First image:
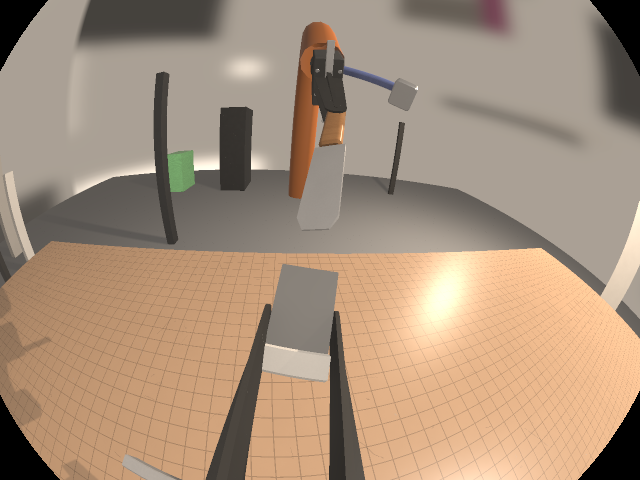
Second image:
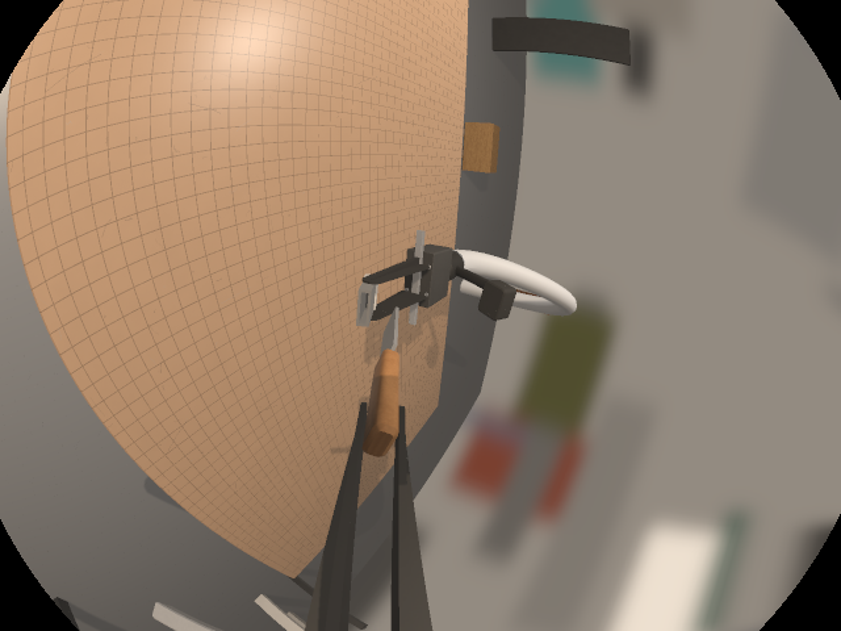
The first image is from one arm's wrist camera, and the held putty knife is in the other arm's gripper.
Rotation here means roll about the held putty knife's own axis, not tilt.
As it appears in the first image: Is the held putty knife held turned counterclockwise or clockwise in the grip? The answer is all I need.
Counterclockwise
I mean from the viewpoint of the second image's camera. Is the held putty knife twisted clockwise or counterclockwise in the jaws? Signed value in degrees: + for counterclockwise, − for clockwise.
-19
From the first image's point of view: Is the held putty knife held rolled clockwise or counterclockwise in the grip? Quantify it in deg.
Counterclockwise, 19 degrees
